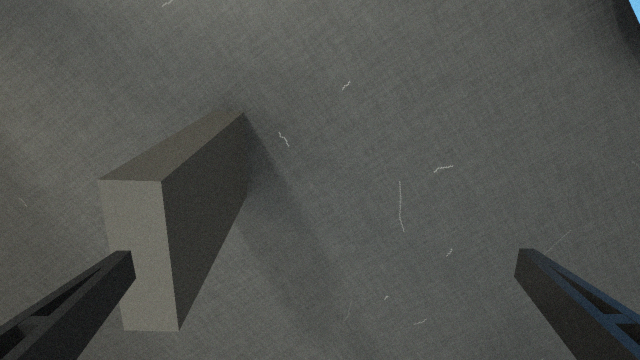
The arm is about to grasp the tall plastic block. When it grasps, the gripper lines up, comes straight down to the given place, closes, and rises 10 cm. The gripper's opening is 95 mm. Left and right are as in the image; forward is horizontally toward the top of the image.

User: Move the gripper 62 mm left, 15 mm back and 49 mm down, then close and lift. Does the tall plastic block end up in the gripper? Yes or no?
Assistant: Yes

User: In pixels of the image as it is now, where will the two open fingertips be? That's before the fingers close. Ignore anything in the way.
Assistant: (37, 227) and (284, 226)

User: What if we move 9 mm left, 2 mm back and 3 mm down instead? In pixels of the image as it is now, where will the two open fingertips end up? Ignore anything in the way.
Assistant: (104, 266) and (473, 265)

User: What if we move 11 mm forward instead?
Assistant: (125, 223) and (524, 221)
